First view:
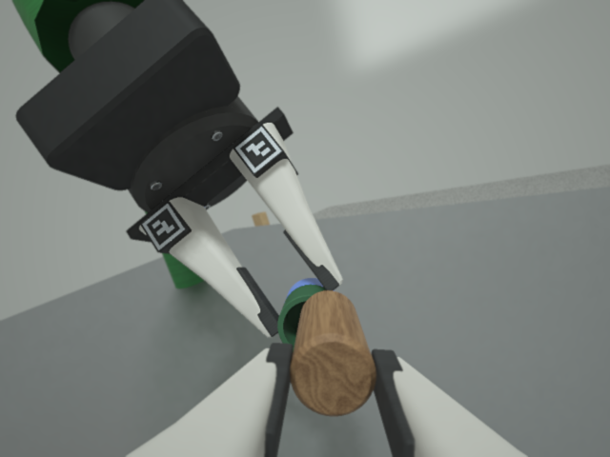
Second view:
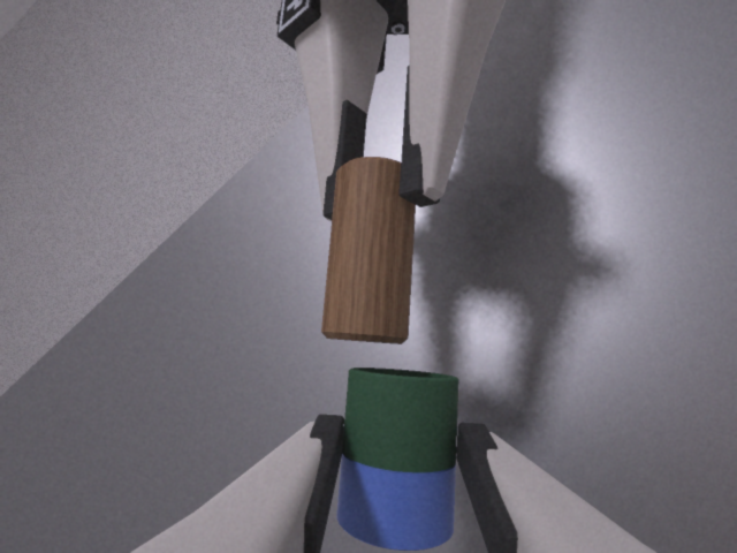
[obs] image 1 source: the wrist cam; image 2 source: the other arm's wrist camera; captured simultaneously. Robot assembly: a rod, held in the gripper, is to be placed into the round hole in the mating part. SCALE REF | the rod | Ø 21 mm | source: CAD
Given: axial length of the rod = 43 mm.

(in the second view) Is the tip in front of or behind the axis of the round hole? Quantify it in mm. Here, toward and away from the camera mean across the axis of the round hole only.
0.5 mm in front
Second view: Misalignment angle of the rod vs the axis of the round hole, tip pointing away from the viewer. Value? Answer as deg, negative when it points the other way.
0
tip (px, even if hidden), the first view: (328, 317)
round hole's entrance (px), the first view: (309, 327)
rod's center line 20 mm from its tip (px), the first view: (330, 338)
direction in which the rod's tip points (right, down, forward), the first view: [0.05, -0.06, 1.00]
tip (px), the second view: (364, 341)
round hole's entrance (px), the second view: (403, 372)
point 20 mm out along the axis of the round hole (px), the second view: (407, 289)
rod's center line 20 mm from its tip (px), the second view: (370, 260)
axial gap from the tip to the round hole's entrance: 6.6 mm
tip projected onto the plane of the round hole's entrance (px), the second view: (362, 369)
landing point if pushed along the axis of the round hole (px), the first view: (328, 311)
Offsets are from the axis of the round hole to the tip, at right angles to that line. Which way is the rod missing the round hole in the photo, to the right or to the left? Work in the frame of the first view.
It's missing it to the right.
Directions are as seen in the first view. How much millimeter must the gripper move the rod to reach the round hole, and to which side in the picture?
7.2 mm to the left
